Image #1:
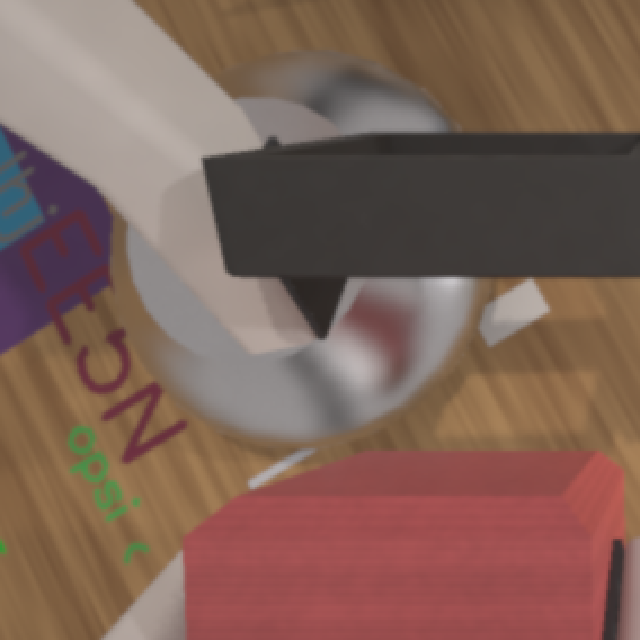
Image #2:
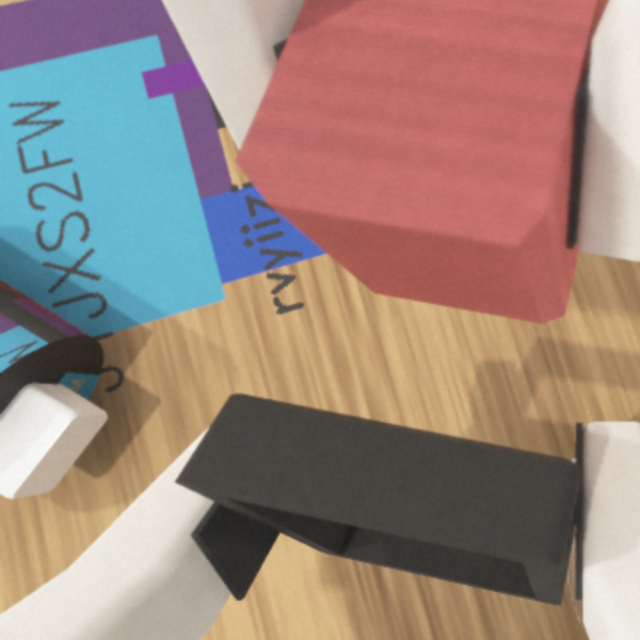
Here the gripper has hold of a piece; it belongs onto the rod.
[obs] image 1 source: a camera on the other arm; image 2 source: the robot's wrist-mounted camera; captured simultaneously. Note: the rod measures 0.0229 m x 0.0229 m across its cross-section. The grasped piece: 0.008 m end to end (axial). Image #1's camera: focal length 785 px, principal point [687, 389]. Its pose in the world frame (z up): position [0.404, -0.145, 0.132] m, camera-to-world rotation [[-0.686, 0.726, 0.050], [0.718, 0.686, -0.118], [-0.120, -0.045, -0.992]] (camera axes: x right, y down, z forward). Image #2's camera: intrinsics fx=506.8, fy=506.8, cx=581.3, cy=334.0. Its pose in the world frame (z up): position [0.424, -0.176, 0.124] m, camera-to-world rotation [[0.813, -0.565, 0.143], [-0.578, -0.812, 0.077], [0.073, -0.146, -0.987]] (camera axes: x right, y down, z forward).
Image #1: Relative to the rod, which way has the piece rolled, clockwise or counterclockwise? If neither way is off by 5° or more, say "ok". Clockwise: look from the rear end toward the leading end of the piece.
ok
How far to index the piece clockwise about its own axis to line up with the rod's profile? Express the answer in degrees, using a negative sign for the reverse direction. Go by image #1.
0
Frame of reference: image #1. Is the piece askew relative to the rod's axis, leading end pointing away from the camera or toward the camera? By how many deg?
Away, 17°
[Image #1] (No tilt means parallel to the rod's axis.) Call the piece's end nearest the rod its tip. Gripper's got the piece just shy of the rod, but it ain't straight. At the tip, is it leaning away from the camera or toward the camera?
Away
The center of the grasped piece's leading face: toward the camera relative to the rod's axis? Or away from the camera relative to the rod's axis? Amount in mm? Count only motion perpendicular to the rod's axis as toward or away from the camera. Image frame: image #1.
Away, 16.3 mm
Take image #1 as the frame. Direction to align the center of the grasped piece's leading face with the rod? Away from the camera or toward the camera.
Toward
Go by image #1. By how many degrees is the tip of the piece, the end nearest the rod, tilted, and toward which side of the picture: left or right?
4° to the right
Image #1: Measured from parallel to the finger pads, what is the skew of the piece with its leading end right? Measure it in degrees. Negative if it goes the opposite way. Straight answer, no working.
-11
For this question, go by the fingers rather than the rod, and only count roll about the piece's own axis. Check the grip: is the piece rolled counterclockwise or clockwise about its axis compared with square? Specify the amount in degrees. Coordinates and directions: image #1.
Clockwise, 2°
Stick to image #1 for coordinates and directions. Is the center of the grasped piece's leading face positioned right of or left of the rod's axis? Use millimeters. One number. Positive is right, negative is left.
4.0
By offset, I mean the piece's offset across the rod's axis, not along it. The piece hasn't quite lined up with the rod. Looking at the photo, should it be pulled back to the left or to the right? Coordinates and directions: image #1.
It should be pulled back to the left.
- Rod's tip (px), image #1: [448, 468]
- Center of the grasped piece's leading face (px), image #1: [496, 237]
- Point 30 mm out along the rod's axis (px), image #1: [440, 30]
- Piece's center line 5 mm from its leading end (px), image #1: [491, 180]
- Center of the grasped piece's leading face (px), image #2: [436, 480]
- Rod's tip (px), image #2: [430, 275]
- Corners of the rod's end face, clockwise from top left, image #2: [268, 204], [515, 246], [542, 323], [374, 293]
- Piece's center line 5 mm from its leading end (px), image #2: [420, 526]
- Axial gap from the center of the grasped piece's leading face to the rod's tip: 18.3 mm
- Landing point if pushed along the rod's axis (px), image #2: [476, 328]
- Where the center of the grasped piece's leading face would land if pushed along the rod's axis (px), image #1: [499, 439]
